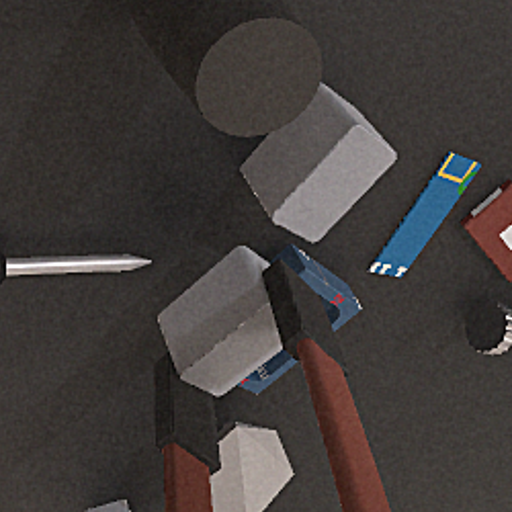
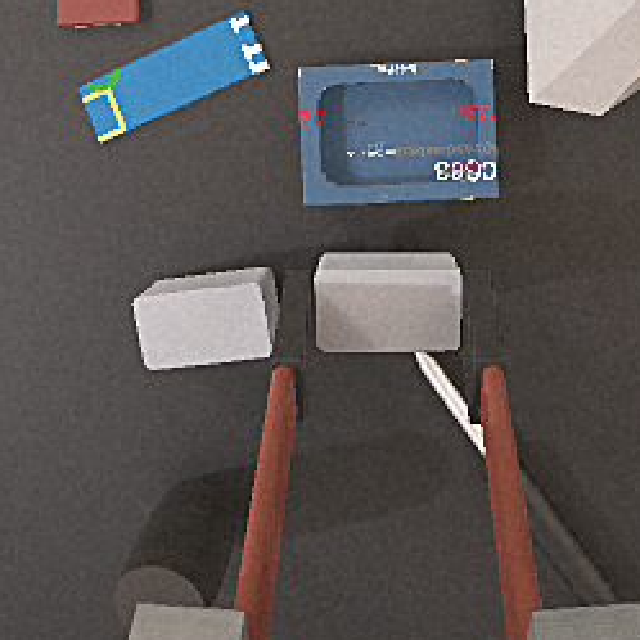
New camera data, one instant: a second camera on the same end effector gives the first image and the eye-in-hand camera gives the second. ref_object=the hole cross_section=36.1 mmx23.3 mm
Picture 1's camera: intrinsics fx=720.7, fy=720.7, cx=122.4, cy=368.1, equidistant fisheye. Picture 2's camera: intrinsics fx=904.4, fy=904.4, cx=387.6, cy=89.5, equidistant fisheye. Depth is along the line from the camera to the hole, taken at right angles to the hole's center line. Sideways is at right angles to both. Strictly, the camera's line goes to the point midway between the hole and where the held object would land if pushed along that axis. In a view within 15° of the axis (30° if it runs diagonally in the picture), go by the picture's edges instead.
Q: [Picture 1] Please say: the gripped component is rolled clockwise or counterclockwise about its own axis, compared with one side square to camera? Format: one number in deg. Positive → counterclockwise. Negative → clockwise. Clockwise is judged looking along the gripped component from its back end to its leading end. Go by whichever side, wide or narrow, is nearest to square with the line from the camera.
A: 23
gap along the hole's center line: 3 mm

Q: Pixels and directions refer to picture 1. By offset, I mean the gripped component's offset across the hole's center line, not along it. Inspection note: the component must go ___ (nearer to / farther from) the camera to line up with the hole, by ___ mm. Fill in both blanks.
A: Farther from, 34 mm

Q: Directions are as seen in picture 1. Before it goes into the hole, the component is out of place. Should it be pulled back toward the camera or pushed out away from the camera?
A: Pushed out
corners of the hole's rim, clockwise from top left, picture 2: (316, 84), (476, 77), (480, 180), (320, 187)
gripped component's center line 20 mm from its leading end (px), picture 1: (243, 352)
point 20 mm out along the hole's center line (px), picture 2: (400, 136)
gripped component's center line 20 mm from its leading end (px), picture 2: (388, 311)
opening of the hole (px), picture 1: (280, 337)

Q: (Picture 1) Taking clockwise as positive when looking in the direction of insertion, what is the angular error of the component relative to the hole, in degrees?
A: 2°

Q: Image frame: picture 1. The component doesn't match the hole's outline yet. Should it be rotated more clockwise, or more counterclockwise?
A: It should be rotated more counterclockwise.
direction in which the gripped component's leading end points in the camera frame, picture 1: [-0.23, -0.76, 0.61]

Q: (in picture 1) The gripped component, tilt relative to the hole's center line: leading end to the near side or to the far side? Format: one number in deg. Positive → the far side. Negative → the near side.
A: 0
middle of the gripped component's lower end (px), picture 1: (217, 294)
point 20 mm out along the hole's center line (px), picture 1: (306, 390)
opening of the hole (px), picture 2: (398, 132)
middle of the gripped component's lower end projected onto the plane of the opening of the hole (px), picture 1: (213, 285)
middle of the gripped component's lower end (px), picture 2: (387, 290)
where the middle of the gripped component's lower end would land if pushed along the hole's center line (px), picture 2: (387, 287)
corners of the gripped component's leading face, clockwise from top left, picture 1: (153, 317), (240, 242), (280, 271), (196, 340)
